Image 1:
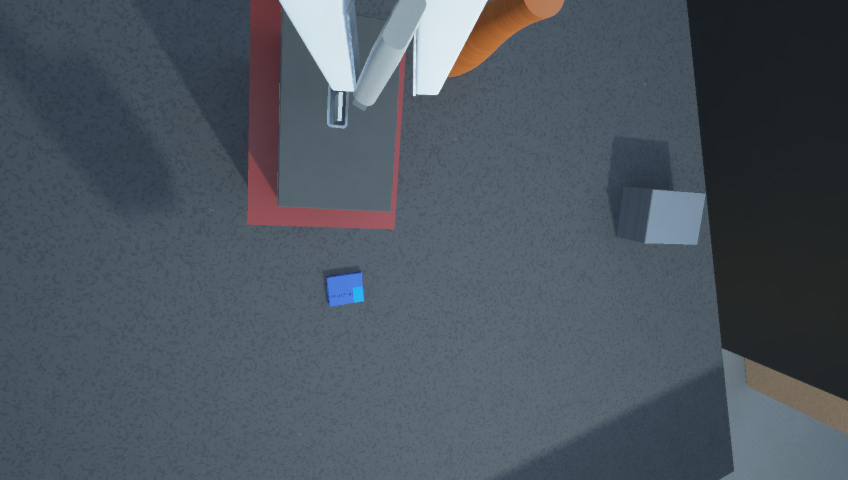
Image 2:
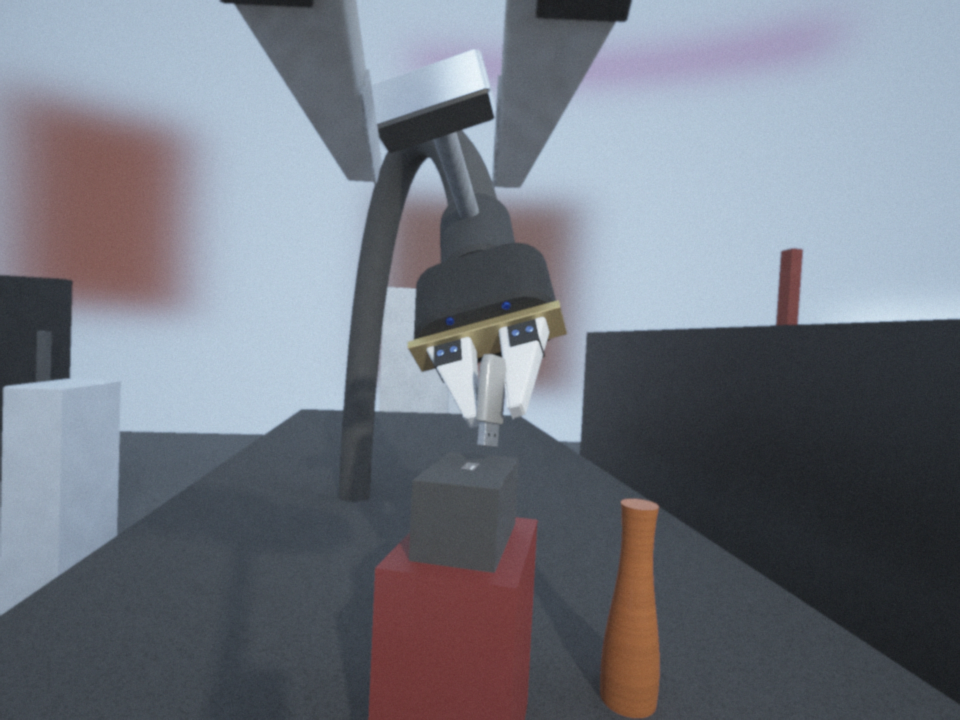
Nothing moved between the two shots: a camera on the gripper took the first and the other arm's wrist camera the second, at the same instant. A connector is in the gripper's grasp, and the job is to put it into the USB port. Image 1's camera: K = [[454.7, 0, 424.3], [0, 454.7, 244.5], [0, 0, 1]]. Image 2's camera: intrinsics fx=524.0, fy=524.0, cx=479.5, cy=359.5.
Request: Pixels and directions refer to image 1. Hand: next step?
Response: Tilt the connector's back end 12° down in the image, pivoting on its tip. Turn it 26° counterclockwise, as seen from its back end. Shift the connector 8 mm left and 3 mm down in the image. Then slide it straight in.

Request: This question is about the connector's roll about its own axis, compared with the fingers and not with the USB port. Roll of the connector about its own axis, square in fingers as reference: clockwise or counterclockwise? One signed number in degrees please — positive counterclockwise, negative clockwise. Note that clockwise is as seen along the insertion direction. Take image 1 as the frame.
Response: -24
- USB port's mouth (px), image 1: (337, 105)
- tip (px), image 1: (366, 92)
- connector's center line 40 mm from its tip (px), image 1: (397, 33)
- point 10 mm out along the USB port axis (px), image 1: (341, 102)
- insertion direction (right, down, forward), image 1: [-0.31, -0.17, 0.94]
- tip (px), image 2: (487, 445)
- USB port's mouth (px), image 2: (470, 466)
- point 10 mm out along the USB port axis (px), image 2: (471, 446)
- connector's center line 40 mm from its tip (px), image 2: (493, 369)
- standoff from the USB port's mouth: 10 mm
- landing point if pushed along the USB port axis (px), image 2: (486, 465)
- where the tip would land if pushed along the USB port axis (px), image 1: (360, 96)

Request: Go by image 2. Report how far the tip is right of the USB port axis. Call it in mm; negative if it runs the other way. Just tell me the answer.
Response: 8

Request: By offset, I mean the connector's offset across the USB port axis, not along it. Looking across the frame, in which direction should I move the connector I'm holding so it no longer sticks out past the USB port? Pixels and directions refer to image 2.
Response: To the left.

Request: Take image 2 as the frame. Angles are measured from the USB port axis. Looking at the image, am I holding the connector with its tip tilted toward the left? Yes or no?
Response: Yes
